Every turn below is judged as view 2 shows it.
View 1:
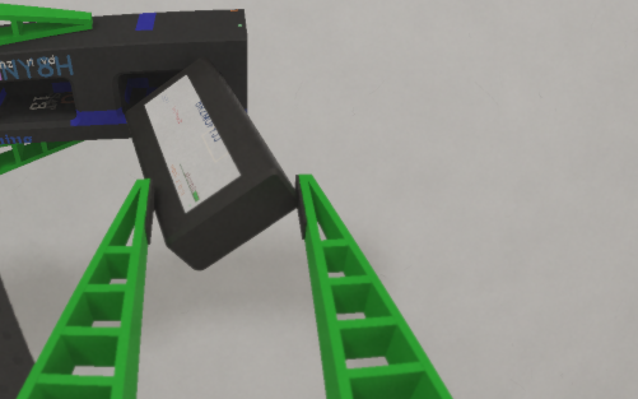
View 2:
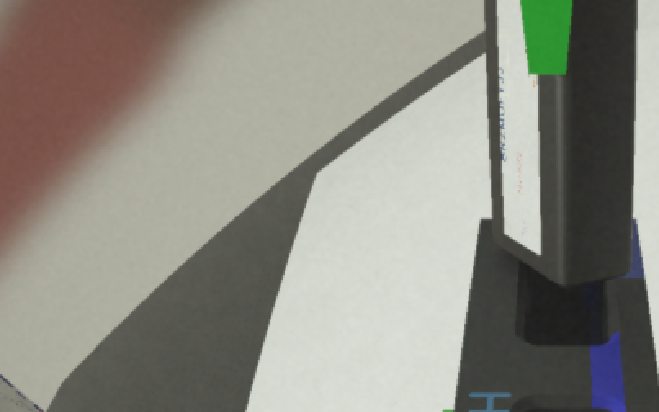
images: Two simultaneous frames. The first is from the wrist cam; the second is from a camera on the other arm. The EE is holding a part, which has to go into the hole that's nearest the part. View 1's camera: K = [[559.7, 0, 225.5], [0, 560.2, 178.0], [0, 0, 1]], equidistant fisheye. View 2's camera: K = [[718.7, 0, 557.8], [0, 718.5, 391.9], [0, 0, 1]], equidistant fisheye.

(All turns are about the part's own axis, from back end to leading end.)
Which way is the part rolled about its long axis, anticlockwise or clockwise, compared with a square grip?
anticlockwise
